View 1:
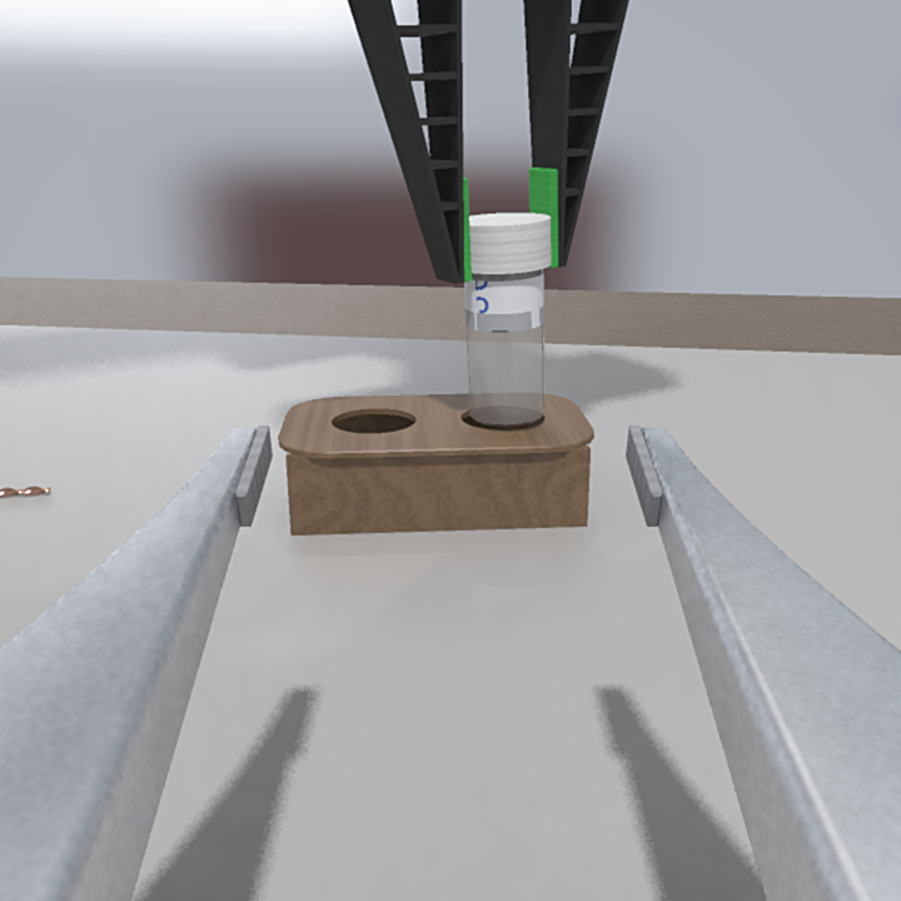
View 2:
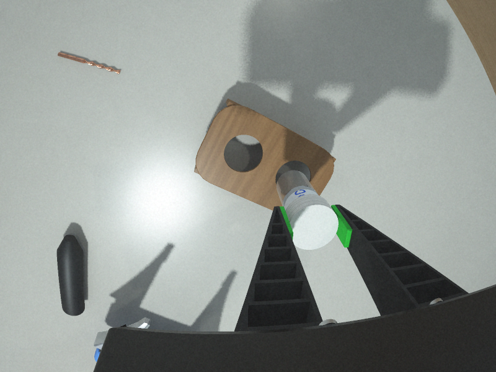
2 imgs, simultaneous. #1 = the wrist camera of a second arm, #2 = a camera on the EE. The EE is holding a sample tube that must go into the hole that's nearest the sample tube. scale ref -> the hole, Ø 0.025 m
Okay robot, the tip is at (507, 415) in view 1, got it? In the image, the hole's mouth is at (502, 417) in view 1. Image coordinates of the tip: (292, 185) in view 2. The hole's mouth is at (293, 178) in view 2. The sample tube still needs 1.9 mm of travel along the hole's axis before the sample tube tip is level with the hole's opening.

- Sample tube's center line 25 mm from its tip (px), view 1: (505, 331)
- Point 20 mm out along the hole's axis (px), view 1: (503, 351)
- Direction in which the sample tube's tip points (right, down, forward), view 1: [0.05, 0.94, 0.35]
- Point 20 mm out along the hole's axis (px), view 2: (301, 189)
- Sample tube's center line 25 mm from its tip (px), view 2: (300, 201)
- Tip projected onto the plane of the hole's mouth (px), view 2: (291, 183)
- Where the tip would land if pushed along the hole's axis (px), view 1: (507, 421)
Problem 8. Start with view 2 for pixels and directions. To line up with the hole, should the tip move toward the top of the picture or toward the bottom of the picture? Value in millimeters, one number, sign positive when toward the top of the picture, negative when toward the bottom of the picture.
4.1
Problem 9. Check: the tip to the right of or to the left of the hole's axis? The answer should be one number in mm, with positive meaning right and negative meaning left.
-1.2
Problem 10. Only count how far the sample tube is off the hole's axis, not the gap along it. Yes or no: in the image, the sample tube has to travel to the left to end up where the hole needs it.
No
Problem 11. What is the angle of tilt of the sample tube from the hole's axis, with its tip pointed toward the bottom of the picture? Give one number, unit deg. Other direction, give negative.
-0.3
